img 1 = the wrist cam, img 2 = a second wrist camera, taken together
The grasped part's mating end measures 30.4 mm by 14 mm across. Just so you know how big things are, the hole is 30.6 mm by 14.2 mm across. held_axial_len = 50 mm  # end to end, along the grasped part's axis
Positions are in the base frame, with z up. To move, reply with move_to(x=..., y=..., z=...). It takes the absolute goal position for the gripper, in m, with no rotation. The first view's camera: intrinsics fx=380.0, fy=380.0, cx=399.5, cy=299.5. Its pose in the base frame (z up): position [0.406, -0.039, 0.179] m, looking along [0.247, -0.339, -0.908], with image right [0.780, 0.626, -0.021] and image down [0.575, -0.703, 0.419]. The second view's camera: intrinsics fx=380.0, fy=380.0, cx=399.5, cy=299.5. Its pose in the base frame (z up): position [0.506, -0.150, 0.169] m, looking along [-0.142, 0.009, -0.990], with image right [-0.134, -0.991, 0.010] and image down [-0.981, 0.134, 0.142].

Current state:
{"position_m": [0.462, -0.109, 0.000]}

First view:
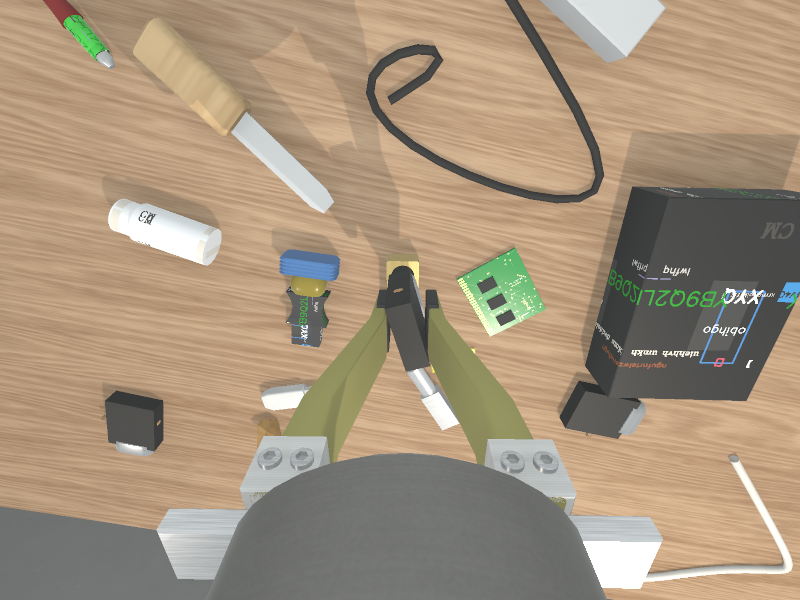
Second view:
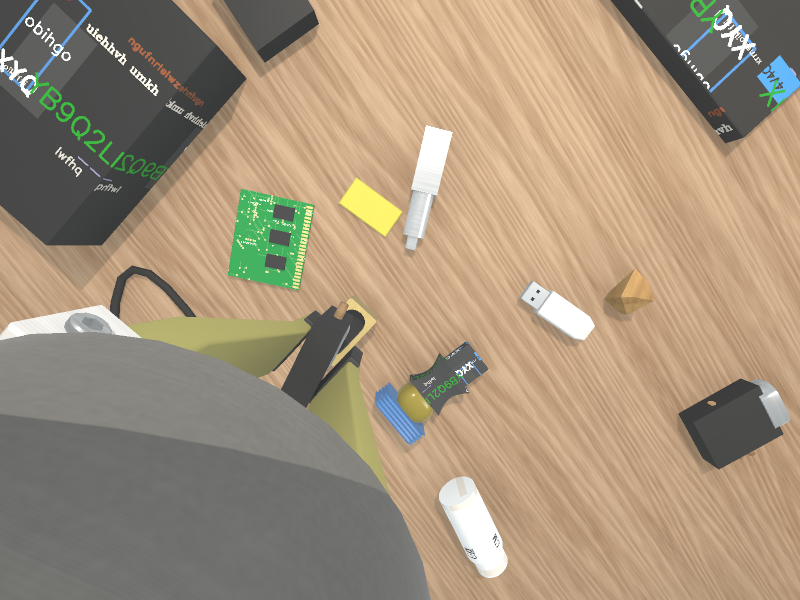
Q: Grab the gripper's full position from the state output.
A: [0.462, -0.109, 0.000]
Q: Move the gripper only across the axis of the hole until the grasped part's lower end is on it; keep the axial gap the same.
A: move_to(x=0.461, y=-0.113, z=0.000)
